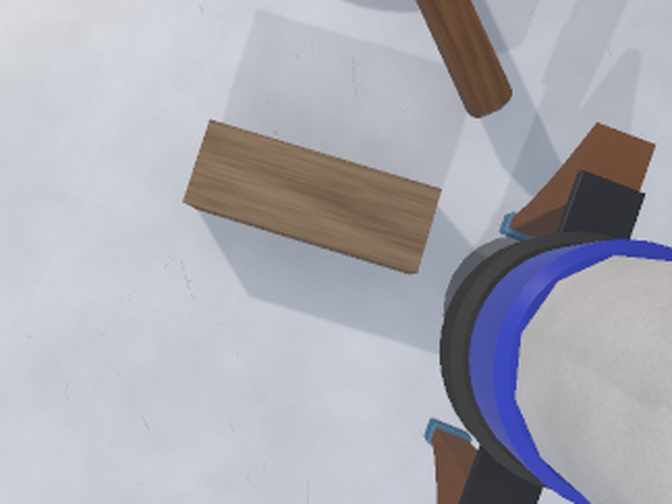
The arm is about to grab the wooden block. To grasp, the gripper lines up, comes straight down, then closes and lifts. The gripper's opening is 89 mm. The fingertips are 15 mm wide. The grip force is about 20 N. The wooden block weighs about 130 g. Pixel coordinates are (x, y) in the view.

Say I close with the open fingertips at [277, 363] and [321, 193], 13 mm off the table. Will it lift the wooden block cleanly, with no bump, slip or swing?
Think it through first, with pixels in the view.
Way in: a finger hits the wooden block at [338, 187].
Answer: No.
